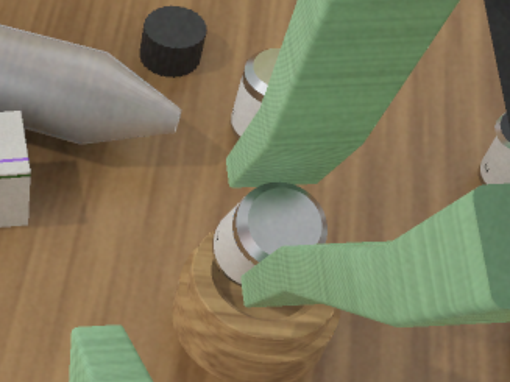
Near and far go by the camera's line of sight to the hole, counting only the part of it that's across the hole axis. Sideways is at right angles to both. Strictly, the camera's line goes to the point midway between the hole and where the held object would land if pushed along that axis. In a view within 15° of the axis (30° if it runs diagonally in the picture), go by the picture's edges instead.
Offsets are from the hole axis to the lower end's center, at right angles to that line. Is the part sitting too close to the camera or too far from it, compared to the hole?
Too far
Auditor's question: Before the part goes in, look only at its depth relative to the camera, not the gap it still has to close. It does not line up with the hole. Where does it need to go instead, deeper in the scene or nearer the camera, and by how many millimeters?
Nearer the camera, 3.6 mm
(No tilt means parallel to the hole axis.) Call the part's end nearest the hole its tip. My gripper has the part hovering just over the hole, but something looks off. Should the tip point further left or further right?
Further right.
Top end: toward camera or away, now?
toward
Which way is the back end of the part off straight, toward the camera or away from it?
Toward the camera, by 19°.
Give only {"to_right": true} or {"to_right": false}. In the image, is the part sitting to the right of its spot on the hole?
{"to_right": false}
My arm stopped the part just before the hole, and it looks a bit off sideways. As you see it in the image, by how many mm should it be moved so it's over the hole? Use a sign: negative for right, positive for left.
-5.3 mm
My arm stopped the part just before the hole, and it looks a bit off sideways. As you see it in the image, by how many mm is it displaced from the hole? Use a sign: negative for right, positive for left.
+5.3 mm
